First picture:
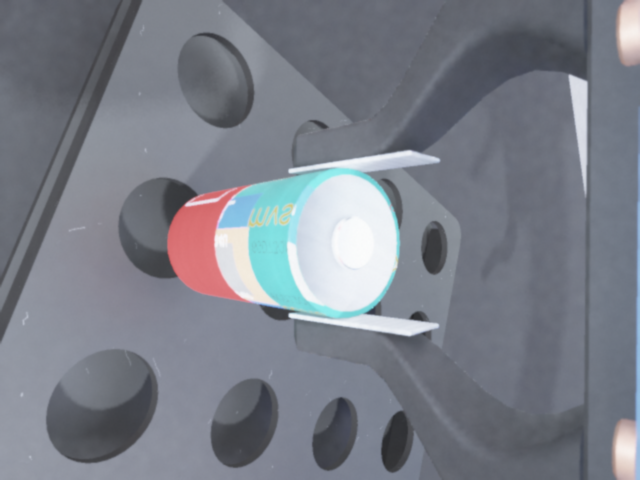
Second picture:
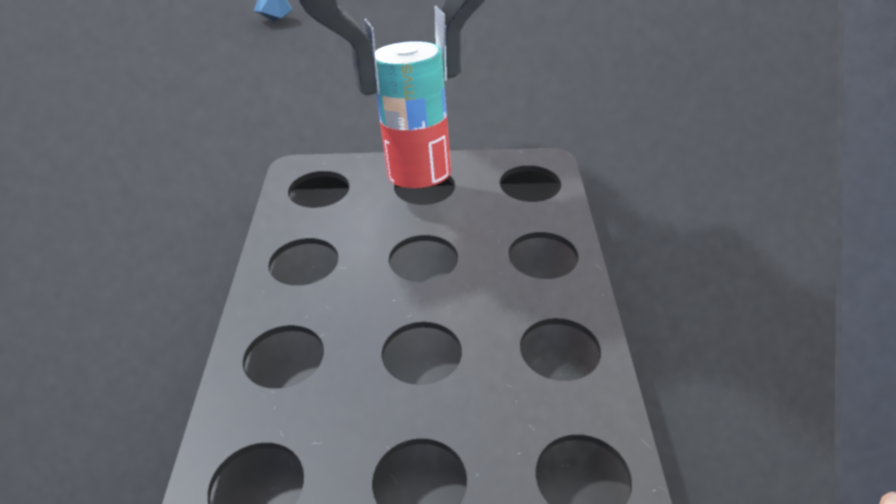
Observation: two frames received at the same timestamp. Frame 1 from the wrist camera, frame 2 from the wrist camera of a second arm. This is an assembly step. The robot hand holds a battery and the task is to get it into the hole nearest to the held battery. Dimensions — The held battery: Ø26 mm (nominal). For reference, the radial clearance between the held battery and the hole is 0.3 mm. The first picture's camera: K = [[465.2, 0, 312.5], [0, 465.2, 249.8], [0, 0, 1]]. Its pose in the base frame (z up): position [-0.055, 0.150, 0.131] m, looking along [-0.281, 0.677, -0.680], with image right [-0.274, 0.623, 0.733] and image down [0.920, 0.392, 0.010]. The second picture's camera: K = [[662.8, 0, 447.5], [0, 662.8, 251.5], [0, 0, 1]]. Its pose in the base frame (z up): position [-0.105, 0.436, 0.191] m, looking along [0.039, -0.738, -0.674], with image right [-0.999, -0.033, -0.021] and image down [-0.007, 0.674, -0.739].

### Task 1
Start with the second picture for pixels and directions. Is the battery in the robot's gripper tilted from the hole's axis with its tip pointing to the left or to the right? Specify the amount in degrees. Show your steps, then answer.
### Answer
Tip at (419, 173)
50 mm back along its center line: (406, 52)
If it were straight, that would be at (412, 59)
The difference has a component of 5.8 px to the left
At about 2.75 px/mm, that's 5.8 / 2.75 = 2.1 mm
Its tail end leans asin(2.1 / 50) = 2° that way, so its tip points to the right
Final answer: 2° right

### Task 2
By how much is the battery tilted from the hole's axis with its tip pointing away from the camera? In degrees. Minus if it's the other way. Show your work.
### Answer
Tip at (419, 173)
50 mm back along its center line: (406, 52)
If it were straight, that would be at (412, 59)
The difference has a component of 8.9 px further from the camera
At about 1.25 px/mm, that's 8.9 / 1.25 = 7.1 mm
Its tail end leans asin(7.1 / 50) = 8° that way, so its tip points nearer to the camera
Final answer: -8

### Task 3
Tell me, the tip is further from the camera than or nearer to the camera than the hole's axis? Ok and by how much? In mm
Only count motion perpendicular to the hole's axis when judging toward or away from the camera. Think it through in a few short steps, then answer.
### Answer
The second picture: tip at (419, 173), hole at (424, 185)
The first picture: tip at (216, 244), hole at (168, 228)
Let g be the gap along the axis, d the offset away from the second picture's camera, and s the offset to the right in the second picture
s ≈ -1.9 mm
In the second picture it looks 5.2 mm out along the axis: 0.8 g + 0.6 d = 5.2
In the first picture it looks 11.7 mm out along the axis: 0.5 g - 0.81 d + 0.32 s = 11.7
Solving: g = 12.2 mm, d = -7.6 mm
Final answer: 7.6 mm nearer

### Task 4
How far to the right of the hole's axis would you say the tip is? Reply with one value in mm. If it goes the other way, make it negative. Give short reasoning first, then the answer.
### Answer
Tip at (419, 173), hole at (424, 185)
Gap along the axis ≈ 12.2 mm
Pushed straight in, it lands at (420, 196)
Its miss has a component of 4.4 px to the left
Scale that way ≈ 2.34 px/mm
Offset = 4.4 / 2.34 = 1.9 mm
Final answer: -1.9
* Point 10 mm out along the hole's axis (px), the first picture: (188, 227)
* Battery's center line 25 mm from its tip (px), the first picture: (270, 243)
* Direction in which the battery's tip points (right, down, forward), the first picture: [-0.62, -0.01, 0.78]
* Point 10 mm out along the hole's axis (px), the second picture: (423, 166)
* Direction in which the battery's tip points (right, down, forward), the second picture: [0.07, 0.82, 0.56]
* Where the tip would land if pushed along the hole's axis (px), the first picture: (190, 244)

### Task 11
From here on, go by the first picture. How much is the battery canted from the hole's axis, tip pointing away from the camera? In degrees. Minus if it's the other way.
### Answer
9

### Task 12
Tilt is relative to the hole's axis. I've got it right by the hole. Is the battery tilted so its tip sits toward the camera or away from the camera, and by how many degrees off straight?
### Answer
Tip away from the camera, 9°
